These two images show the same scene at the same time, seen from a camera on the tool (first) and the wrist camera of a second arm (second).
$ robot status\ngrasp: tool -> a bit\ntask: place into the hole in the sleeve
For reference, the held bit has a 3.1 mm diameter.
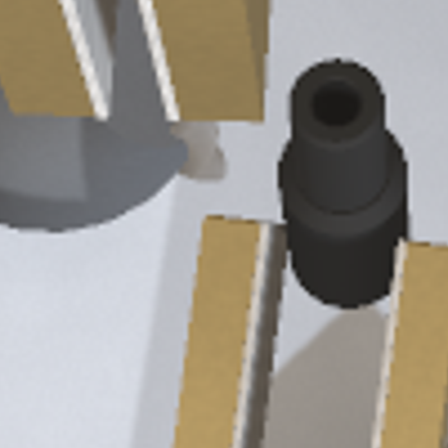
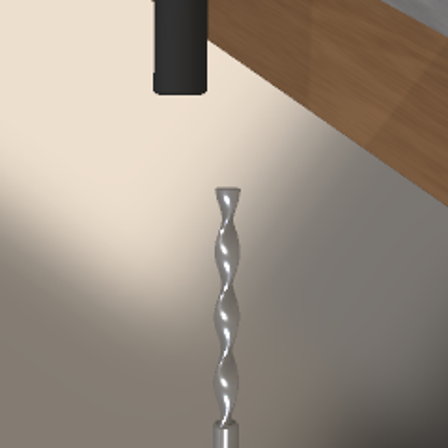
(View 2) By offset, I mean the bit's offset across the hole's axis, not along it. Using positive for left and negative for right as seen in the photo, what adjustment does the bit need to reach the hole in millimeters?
+6.0 mm
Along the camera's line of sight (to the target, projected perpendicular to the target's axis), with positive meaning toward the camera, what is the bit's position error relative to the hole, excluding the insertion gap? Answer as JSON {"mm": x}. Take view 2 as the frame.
{"mm": 10.8}
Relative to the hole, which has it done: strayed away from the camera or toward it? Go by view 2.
toward
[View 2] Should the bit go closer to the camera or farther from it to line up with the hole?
Farther
